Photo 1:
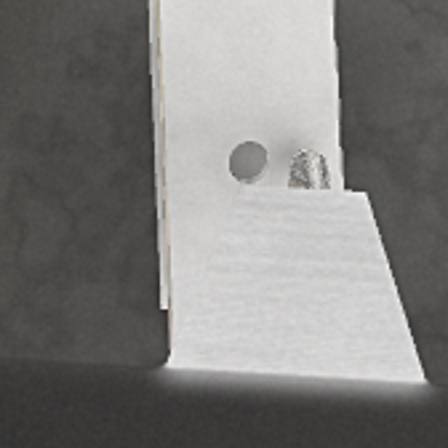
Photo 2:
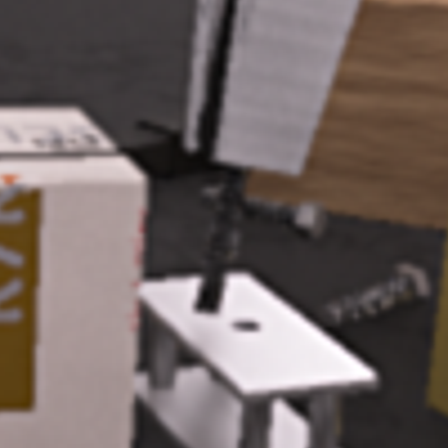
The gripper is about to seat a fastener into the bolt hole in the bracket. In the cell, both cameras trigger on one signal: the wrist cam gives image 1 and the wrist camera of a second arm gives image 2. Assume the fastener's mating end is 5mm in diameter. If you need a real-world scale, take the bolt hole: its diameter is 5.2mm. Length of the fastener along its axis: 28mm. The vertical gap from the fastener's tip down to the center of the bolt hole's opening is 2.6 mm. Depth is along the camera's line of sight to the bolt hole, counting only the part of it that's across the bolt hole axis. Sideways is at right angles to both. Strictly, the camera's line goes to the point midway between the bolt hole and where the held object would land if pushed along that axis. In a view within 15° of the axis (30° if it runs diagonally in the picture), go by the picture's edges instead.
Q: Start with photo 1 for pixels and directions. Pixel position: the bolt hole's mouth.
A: (249, 162)

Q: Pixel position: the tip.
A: (309, 167)

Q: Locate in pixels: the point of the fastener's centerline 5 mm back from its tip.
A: (308, 184)

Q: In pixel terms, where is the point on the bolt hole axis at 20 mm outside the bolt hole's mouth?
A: (274, 211)

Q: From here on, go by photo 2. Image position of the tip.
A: (206, 313)

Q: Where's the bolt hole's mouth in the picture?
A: (247, 325)

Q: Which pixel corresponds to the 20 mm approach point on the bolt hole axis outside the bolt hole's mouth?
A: (256, 208)

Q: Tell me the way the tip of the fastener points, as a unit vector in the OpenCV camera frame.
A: [-0.19, 0.97, 0.15]

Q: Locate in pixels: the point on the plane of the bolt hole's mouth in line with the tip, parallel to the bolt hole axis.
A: (205, 328)

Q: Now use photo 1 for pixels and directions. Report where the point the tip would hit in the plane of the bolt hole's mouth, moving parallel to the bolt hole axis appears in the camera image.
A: (305, 161)

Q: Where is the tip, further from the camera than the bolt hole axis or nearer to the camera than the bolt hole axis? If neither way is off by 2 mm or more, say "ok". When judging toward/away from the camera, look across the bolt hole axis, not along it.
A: further

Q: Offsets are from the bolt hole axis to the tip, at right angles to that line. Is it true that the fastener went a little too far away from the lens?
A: Yes

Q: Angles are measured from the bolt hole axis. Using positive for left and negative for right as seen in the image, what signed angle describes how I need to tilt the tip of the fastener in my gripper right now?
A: 15°
